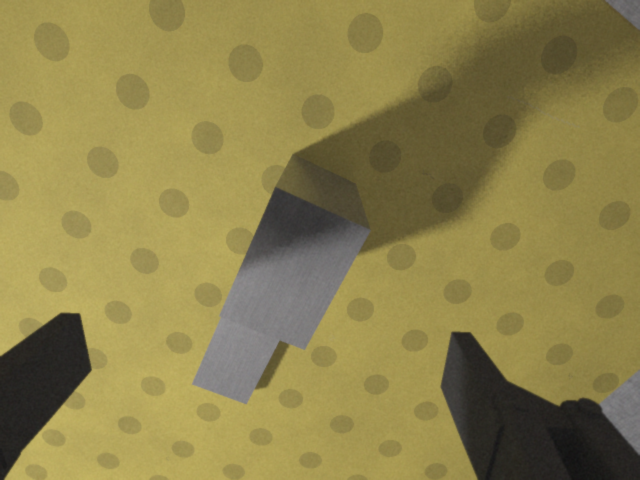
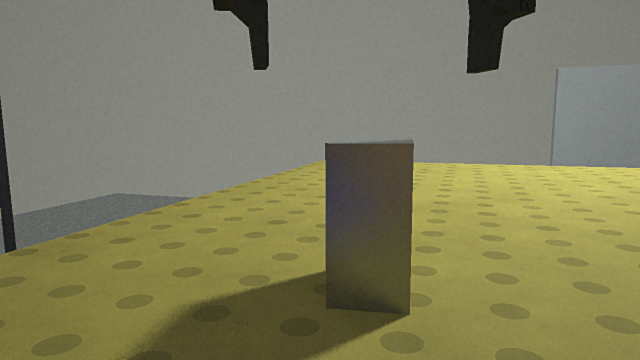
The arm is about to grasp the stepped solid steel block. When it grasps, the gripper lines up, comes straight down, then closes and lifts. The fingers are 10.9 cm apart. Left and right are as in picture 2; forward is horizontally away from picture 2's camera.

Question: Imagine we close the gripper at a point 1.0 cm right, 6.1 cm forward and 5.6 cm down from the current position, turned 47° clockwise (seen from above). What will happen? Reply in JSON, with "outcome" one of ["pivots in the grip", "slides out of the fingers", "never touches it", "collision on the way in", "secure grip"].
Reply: {"outcome": "never touches it"}
